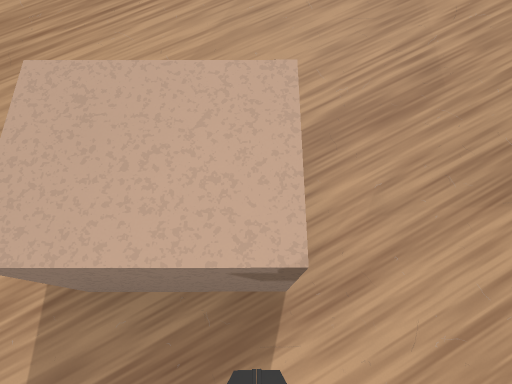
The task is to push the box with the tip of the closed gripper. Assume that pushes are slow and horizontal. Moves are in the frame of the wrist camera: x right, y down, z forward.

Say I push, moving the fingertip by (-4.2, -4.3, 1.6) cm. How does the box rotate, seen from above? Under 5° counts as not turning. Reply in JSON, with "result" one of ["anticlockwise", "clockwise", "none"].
{"result": "clockwise"}

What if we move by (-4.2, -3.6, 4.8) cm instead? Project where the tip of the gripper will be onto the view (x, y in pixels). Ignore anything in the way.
(165, 241)

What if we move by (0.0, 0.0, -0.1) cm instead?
(256, 378)

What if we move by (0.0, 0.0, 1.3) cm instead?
(256, 357)

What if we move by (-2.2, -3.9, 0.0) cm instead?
(188, 256)
